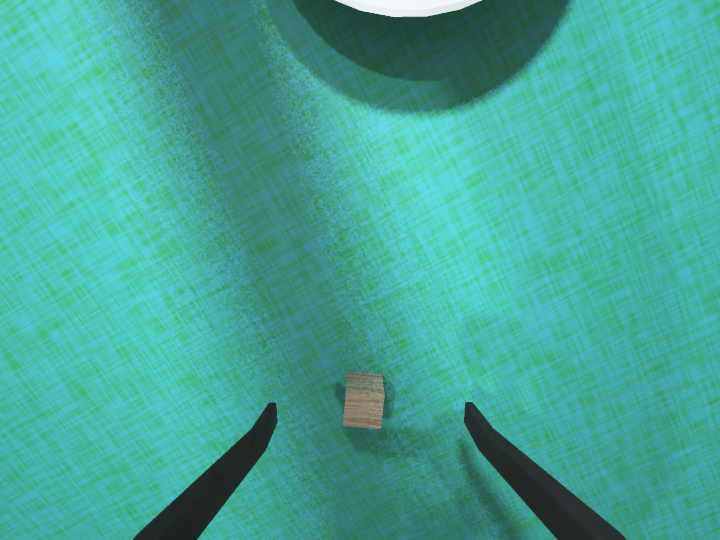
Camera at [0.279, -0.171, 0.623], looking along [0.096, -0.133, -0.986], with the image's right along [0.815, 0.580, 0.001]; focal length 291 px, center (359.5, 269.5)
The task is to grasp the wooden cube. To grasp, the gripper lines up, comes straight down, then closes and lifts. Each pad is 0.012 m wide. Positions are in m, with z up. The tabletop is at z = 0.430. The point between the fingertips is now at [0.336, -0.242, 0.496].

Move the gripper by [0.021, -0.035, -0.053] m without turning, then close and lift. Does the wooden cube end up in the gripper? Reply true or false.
true
